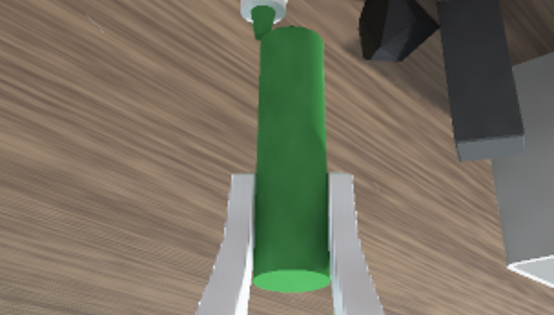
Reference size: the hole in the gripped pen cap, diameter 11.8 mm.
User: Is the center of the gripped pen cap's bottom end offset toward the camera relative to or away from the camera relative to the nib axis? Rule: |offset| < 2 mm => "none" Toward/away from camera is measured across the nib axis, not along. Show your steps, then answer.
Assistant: Leading end at (291, 43), nib at (262, 37)
Gap along the axis ≈ 0.9 mm
Pushed straight on, it lands at (291, 39)
Its miss has a component of 1.5 px away from the camera
Scale that way ≈ 2.39 px/mm
Offset = 1.5 / 2.39 = 0.6 mm
=> none
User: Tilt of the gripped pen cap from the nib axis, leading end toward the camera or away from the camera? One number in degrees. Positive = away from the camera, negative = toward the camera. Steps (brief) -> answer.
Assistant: If it were straight, the gripped pen cap would be seen about 59° from end-on
It's seen about 56° from end-on
Its rear end leans 59 - 56 = 3° toward the camera, so its leading end points away from the camera
=> 3
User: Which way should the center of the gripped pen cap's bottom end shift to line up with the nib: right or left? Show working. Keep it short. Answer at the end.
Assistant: Leading end at (291, 43), nib at (262, 37)
Gap along the axis ≈ 0.9 mm
Pushed straight on, it lands at (291, 39)
Its miss has a component of 29.4 px right
Scale that way ≈ 4.53 px/mm
Offset = 29.4 / 4.53 = 6.5 mm
=> Left
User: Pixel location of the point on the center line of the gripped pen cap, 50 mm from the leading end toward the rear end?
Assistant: (291, 275)
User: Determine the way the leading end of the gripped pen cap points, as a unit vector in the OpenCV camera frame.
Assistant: [-0.01, -0.80, 0.60]
